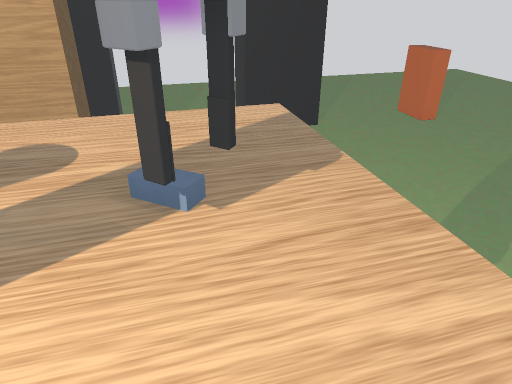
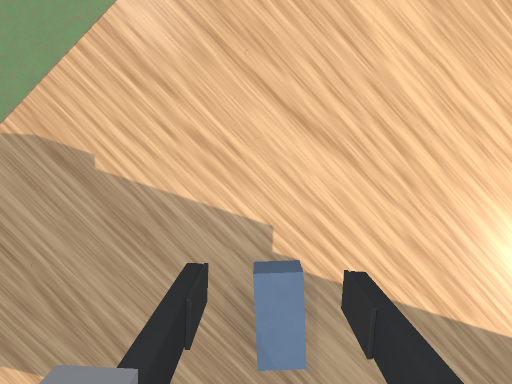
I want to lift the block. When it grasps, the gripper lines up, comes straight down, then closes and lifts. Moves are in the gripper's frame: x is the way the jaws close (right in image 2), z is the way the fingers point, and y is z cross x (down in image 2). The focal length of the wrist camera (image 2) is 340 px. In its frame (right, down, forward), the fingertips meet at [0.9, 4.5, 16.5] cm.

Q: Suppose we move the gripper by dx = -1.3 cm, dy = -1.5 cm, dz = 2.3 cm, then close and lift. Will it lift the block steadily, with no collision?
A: No.

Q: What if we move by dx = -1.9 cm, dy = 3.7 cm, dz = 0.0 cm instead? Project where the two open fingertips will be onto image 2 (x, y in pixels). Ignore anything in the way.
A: [168, 352] and [299, 359]

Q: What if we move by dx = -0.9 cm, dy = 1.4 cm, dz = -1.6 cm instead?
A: [181, 326] and [328, 333]

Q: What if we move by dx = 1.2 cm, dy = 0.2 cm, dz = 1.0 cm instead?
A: [234, 279] and [360, 285]

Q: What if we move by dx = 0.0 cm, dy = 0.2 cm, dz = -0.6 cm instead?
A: [205, 291] and [344, 298]

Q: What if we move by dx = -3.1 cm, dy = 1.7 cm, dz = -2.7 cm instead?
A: [121, 341] and [279, 349]

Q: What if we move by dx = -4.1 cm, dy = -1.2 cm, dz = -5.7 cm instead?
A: [51, 308] and [256, 318]
